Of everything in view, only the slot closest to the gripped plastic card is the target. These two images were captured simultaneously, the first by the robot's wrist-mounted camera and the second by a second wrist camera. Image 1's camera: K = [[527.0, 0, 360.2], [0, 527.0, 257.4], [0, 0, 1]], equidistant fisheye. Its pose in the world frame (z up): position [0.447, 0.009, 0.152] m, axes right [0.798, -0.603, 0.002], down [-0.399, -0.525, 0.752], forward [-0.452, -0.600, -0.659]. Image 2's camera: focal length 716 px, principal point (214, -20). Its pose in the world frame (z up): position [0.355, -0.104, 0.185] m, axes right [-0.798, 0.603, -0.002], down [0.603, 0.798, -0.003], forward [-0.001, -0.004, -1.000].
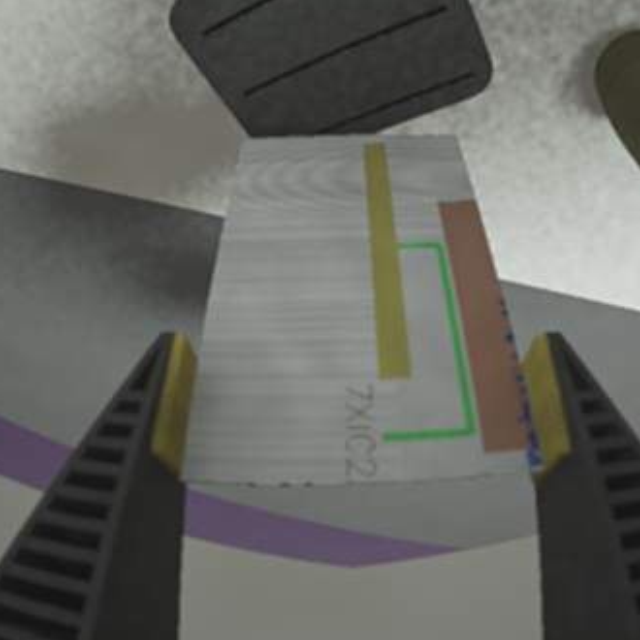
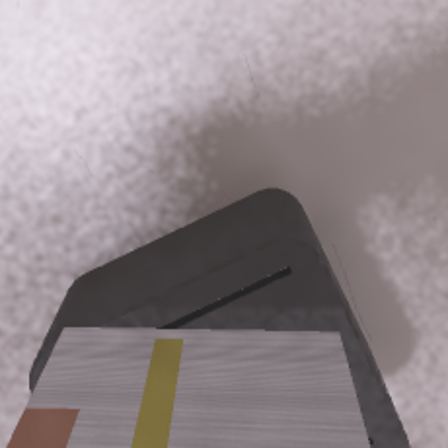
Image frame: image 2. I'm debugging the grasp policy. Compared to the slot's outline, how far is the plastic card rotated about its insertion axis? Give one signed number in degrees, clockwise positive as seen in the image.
25.4°
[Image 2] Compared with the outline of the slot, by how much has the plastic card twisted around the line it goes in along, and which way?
Clockwise, 25.4°.
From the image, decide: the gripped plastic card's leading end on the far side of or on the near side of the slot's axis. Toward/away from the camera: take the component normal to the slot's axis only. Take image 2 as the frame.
near side
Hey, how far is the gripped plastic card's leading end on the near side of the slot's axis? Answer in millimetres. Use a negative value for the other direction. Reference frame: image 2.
3.2
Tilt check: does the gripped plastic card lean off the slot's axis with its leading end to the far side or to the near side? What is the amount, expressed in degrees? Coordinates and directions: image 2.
near side, 1.8 degrees
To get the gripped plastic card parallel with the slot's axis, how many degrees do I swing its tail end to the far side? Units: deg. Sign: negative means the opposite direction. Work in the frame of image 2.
-1.8
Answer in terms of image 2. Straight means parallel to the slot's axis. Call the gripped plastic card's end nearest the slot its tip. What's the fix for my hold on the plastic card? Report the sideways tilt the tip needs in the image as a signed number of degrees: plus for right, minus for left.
-1.8°
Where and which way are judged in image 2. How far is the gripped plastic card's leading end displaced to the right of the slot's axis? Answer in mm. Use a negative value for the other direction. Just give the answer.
5.9
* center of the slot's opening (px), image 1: (374, 111)
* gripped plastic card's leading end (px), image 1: (350, 136)
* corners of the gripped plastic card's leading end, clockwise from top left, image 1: (248, 138), (451, 133), (450, 136), (249, 141)
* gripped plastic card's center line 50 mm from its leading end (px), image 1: (355, 291)
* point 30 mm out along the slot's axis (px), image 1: (376, 186)
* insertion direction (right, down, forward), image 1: [0.00, -0.75, 0.66]
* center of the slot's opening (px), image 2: (171, 326)
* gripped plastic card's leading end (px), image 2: (200, 331)
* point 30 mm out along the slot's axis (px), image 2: (160, 414)
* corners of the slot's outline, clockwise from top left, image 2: (55, 378), (285, 268), (288, 274), (58, 384)
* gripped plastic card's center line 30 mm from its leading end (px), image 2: (190, 431)
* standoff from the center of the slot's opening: 7.5 mm
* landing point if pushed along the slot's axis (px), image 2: (201, 313)
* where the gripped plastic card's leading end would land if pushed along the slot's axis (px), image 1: (350, 119)
